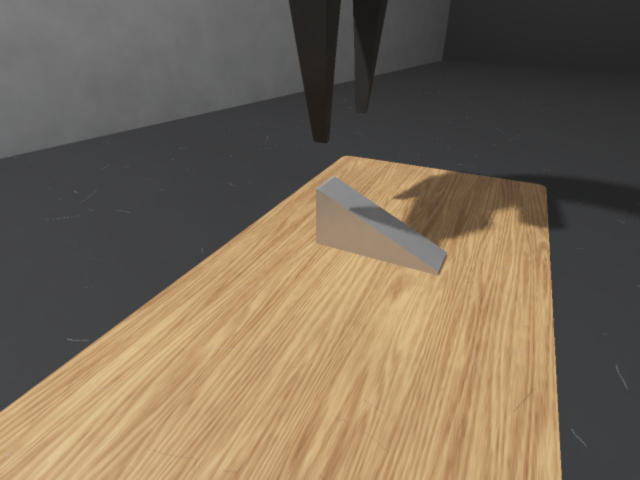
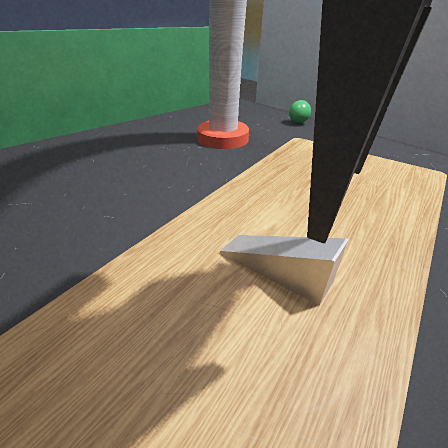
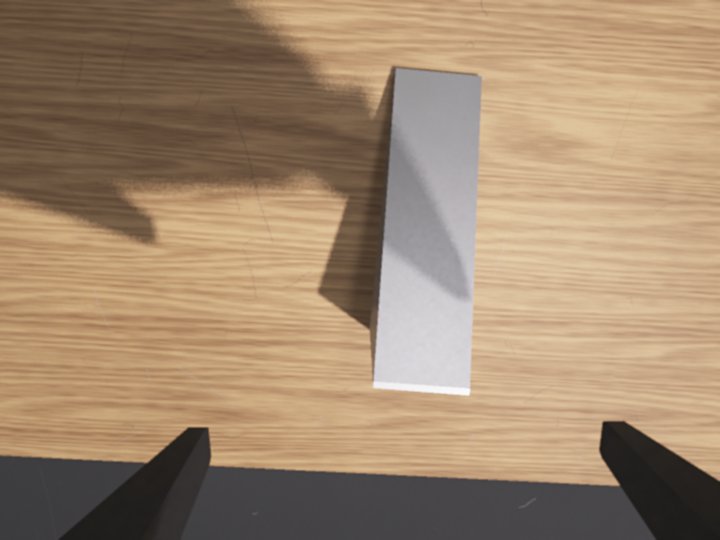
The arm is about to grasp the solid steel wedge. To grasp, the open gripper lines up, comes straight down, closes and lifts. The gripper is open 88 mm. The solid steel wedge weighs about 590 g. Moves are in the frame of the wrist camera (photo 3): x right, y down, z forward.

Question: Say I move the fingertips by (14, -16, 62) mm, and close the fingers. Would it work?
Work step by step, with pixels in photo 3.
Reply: Open fingertips: (302, 336) and (556, 332)
Their height above the table: 26 mm
Way in: clear.
The fingers overlap it by 21 mm from their tips.
Width at the pads: 30 mm
Once gripped, the pads press on it head-on.
Weight: about 590 g
Center of mass: (421, 259), 25 mm horizontally from the middle of where it's gripped
The pads can hold that.
Answer: Yes
